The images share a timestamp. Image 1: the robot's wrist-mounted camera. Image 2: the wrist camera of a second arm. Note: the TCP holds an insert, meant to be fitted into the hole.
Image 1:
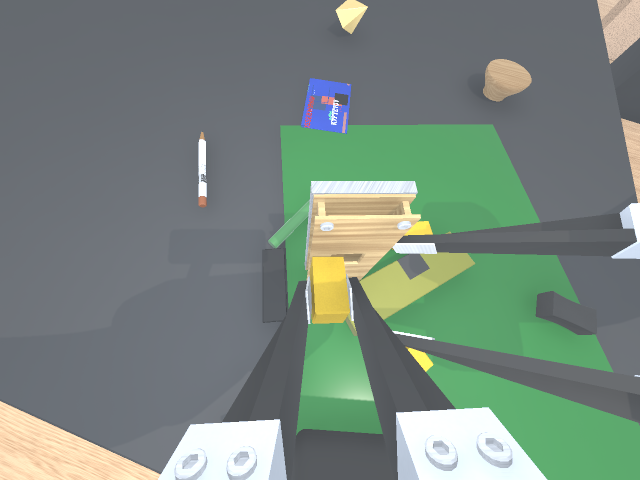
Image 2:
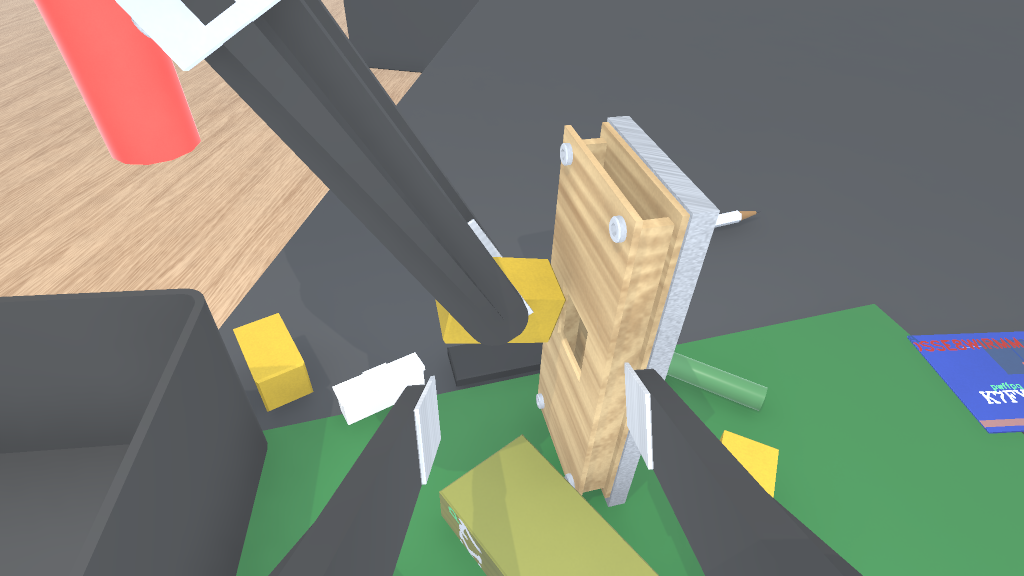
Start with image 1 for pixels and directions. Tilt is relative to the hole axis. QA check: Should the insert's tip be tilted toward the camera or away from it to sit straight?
The tip should be tilted 11° toward the camera.

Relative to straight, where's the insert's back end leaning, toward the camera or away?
It's leaning toward the camera.

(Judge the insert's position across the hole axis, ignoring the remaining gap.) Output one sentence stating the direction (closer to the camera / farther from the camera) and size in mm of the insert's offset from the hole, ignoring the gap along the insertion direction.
The insert is 4 mm closer to the camera.

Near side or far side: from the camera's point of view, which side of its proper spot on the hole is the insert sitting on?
Near side

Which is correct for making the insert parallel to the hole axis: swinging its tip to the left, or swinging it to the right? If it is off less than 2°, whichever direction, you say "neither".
neither

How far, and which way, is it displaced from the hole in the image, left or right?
13 mm left

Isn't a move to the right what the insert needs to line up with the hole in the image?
Yes

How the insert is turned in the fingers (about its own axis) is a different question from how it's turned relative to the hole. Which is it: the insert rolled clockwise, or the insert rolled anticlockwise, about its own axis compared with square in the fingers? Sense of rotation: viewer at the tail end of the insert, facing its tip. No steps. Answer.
Clockwise

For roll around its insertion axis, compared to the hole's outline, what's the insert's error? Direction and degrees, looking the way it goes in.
Clockwise 3°

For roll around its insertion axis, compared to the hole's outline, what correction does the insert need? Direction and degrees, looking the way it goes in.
Counterclockwise 3°
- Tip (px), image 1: (325, 263)
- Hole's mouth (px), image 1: (345, 259)
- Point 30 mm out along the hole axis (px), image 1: (350, 308)
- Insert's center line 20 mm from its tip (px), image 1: (328, 294)
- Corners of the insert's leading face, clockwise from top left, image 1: (313, 256), (341, 256), (336, 269), (310, 269)
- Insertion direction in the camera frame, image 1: [-0.06, -0.92, 0.38]
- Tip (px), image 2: (550, 300)
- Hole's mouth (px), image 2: (571, 332)
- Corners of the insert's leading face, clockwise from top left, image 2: (550, 263), (566, 300), (550, 338), (536, 301)
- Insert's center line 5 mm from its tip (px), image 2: (535, 300)
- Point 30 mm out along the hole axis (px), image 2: (473, 348)
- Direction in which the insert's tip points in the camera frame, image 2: [0.94, 0.02, 0.33]
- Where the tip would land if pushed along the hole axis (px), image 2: (558, 299)
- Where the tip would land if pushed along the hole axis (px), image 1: (325, 259)
